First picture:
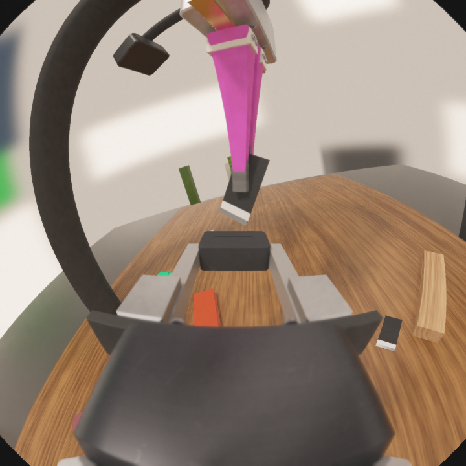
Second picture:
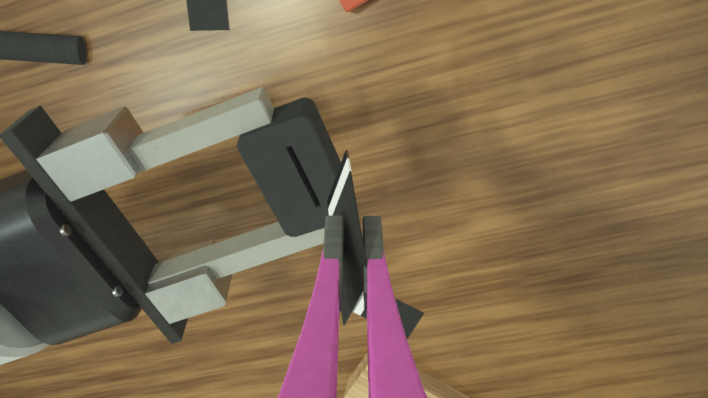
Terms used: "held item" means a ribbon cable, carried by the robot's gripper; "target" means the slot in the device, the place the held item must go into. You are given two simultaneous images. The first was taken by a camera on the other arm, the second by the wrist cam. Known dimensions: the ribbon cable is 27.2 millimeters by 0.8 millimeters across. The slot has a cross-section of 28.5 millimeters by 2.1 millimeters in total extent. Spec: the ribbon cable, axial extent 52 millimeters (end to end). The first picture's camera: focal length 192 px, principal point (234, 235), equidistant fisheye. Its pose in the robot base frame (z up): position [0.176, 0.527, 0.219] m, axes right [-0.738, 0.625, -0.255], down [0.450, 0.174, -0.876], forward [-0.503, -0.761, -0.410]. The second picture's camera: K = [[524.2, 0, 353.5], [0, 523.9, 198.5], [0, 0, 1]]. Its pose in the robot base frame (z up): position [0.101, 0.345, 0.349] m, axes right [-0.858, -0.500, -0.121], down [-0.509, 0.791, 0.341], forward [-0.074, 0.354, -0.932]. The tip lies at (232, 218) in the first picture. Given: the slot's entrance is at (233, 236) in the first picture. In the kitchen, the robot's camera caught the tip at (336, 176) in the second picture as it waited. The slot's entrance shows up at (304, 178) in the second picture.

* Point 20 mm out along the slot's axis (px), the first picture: (233, 209)
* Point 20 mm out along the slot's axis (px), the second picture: (300, 207)
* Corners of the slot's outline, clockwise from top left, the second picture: (286, 147), (291, 146), (321, 206), (316, 207)
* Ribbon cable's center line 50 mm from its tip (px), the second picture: (354, 298)
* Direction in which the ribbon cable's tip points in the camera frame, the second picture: [-0.13, -0.76, 0.64]
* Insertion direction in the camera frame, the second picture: [-0.02, -0.54, 0.84]
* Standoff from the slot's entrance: 9.4 mm
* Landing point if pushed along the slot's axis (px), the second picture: (337, 164)
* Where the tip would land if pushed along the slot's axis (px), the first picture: (232, 229)

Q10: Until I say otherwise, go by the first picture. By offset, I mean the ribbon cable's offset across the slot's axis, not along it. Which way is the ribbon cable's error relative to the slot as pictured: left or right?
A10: Left

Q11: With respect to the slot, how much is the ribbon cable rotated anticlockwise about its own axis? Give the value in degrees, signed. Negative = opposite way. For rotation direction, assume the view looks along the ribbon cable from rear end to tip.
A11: -35

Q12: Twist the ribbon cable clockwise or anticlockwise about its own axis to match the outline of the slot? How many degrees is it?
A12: Anticlockwise, 35 degrees

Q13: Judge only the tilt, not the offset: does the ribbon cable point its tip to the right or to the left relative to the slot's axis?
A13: Left

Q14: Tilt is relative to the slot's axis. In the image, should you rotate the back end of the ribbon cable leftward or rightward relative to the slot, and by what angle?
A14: Leftward, 18°

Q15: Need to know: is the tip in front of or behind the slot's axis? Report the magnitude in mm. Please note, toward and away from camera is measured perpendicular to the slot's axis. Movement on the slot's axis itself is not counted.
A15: Behind, 13.9 mm

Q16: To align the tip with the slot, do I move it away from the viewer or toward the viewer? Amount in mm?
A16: Toward, 13.9 mm

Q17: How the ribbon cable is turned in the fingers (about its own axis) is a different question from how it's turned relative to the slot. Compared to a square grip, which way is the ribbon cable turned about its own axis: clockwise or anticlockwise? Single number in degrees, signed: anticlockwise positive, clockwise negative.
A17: -16

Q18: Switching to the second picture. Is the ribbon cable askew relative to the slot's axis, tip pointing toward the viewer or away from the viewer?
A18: Toward
